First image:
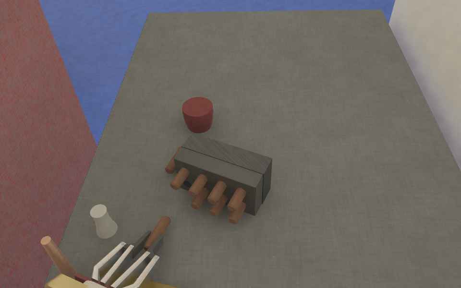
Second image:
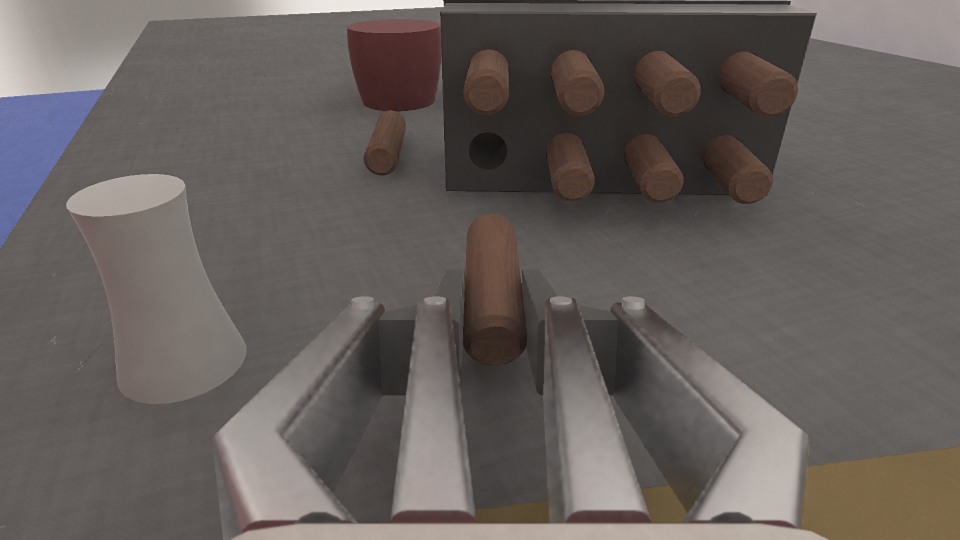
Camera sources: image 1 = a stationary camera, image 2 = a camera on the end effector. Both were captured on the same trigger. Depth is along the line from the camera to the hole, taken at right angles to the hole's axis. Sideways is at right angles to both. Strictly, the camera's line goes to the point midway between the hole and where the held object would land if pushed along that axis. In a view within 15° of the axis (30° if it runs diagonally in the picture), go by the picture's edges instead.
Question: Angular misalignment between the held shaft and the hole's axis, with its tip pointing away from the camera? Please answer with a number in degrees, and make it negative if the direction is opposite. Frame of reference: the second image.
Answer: -1
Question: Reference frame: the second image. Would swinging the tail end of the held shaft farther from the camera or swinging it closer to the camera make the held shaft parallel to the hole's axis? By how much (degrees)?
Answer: closer, 1 degree
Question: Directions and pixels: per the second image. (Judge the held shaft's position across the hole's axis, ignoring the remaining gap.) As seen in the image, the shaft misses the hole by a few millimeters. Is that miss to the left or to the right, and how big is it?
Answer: To the right, 3 mm
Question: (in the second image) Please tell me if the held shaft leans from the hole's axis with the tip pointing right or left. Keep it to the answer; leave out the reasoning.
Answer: left
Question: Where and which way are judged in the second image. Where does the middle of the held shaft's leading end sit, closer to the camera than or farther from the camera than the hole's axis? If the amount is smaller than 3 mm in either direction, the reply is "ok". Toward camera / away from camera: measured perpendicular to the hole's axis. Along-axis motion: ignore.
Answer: farther
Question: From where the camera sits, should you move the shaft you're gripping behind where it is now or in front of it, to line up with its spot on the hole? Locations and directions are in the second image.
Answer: In front
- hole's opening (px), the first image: (187, 184)
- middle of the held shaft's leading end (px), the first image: (167, 218)
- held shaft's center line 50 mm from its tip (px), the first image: (150, 244)
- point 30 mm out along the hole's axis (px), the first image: (178, 197)
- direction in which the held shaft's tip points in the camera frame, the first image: [0.40, -0.67, 0.62]
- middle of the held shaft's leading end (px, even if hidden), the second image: (491, 233)
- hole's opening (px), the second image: (488, 151)
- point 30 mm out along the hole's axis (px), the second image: (486, 177)
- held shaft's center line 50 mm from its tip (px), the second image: (494, 323)
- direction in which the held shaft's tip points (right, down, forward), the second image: [0.00, -0.53, 0.85]
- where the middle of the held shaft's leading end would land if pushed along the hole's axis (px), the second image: (494, 159)
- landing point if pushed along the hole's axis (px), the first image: (189, 186)
